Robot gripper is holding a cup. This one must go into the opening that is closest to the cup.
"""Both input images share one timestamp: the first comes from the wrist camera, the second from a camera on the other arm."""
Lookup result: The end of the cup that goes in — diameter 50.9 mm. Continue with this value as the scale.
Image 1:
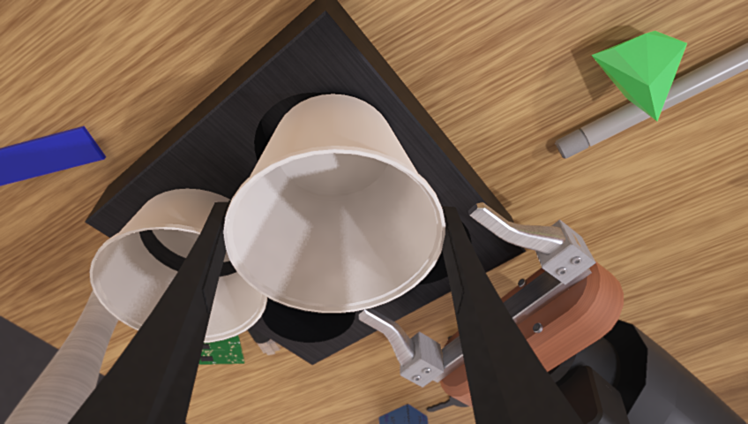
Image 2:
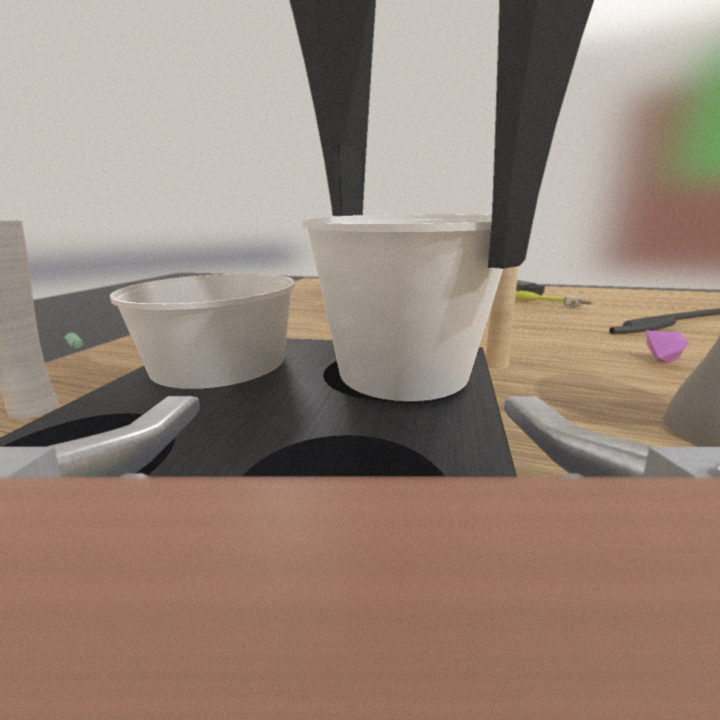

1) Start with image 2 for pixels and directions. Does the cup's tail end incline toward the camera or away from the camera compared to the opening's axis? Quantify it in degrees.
Toward, 1.8°

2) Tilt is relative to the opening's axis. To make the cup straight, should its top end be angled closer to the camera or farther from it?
It should be angled farther from the camera.

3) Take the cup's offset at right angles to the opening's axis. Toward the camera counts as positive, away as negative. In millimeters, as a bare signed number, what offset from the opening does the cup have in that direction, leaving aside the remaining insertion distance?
4.1
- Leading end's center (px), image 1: (334, 149)
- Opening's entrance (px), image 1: (317, 150)
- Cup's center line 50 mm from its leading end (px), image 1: (336, 226)
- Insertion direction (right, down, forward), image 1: [-0.05, -0.63, 0.78]
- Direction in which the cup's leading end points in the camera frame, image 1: [-0.08, -0.64, 0.77]
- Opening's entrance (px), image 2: (387, 372)
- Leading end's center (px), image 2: (403, 370)
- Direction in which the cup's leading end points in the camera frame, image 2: [0.02, 0.93, 0.37]
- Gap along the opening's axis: 2.4 mm
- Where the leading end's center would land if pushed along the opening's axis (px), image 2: (403, 376)
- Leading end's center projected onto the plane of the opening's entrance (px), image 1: (334, 146)
